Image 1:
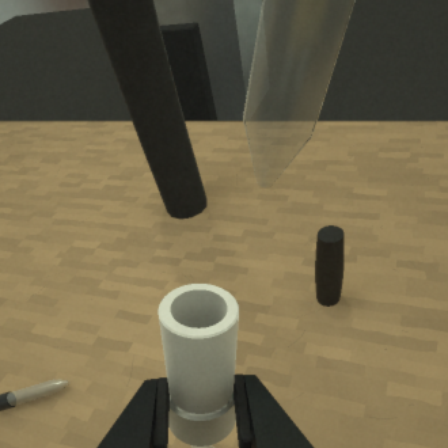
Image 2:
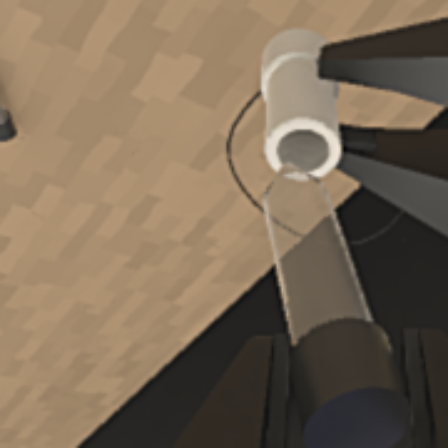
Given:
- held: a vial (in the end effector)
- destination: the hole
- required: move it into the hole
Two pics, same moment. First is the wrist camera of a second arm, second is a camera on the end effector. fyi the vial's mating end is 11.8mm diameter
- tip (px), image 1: (264, 183)
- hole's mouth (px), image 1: (199, 307)
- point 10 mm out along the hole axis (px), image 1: (197, 271)
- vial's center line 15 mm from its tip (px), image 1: (285, 97)
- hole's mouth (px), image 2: (303, 151)
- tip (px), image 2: (287, 169)
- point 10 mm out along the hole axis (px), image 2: (304, 176)
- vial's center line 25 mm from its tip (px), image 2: (308, 246)
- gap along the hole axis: 26 mm
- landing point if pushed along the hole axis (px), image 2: (286, 101)
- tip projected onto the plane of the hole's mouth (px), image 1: (253, 289)

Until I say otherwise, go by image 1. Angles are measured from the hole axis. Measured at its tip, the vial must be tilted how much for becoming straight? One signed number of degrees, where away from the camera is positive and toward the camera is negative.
-6°

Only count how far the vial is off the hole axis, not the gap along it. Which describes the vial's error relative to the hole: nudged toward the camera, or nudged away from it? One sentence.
It's nudged away from the camera.

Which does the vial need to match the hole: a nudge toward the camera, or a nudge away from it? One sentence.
It needs a nudge toward the camera.

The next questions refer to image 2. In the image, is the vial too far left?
Yes

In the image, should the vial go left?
No
